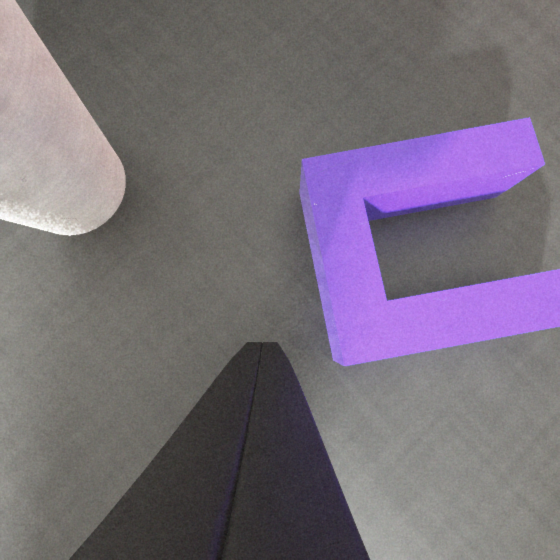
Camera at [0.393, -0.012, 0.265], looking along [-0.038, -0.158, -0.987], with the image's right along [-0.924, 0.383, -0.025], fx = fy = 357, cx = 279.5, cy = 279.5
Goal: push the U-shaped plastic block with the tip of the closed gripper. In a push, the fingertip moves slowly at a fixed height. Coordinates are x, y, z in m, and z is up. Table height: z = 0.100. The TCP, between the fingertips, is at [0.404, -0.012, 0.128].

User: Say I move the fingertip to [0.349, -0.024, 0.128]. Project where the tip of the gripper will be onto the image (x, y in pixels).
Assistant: [383, 264]

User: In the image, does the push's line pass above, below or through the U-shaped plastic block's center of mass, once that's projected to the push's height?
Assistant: Through it

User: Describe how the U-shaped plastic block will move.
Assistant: It slides along with almost no turn.
